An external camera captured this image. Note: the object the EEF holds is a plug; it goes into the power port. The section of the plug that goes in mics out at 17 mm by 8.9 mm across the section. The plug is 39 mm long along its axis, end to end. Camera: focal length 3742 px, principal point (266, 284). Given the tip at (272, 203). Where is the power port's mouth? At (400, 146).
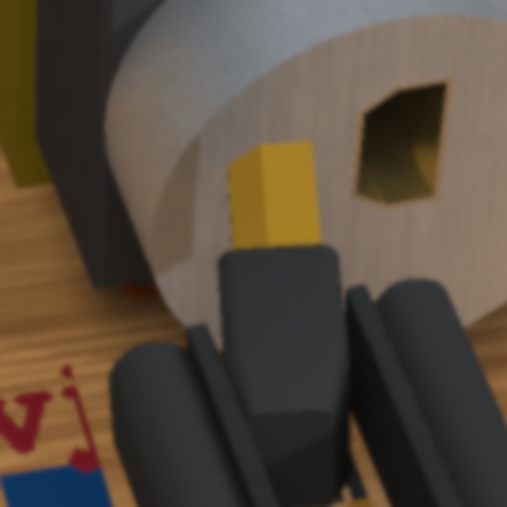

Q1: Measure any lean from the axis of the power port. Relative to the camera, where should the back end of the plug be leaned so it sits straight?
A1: Away from the camera
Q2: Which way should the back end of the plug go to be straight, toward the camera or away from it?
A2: Away from the camera, by 9°.
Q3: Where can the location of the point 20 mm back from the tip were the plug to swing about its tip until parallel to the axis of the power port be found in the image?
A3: (330, 336)
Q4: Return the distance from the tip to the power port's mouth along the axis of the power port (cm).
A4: 0.9
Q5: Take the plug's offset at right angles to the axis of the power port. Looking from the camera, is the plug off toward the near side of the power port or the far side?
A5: Near side
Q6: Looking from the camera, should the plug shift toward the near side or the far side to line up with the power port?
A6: Far side
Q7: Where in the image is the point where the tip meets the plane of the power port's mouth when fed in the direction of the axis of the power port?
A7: (246, 144)
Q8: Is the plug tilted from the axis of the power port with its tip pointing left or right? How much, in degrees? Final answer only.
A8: 12° right
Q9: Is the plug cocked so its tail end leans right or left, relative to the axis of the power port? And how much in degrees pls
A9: 12° left
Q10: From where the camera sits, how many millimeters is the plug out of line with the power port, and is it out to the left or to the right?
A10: 15 mm, to the left
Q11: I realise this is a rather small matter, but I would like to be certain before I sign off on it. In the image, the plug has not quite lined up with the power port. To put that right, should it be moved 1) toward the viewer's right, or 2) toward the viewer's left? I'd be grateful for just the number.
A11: 1
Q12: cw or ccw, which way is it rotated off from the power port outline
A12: ccw
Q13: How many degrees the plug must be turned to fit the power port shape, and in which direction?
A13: 5° clockwise
